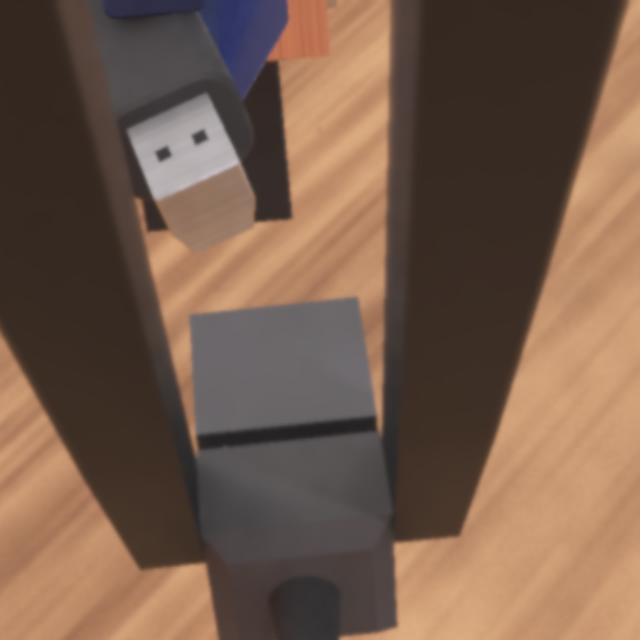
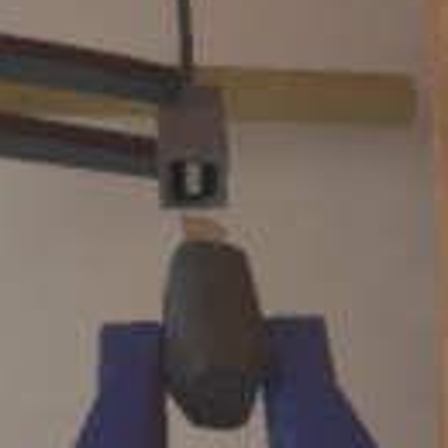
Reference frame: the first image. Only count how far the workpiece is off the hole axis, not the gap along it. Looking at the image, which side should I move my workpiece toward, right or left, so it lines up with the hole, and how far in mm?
Right, 4.5 mm
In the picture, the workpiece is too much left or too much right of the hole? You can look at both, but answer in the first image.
Too much left
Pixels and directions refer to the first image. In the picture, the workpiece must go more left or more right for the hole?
More right
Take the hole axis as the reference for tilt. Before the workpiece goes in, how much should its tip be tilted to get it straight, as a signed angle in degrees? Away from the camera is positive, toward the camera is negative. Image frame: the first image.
+3°
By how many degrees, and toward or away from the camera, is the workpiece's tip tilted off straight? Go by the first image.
3 degrees, toward the camera.
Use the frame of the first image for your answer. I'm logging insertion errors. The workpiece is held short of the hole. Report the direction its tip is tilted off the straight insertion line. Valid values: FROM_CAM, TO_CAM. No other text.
TO_CAM
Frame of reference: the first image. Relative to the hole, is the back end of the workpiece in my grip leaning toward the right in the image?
No
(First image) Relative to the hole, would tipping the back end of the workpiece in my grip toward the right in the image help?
Yes
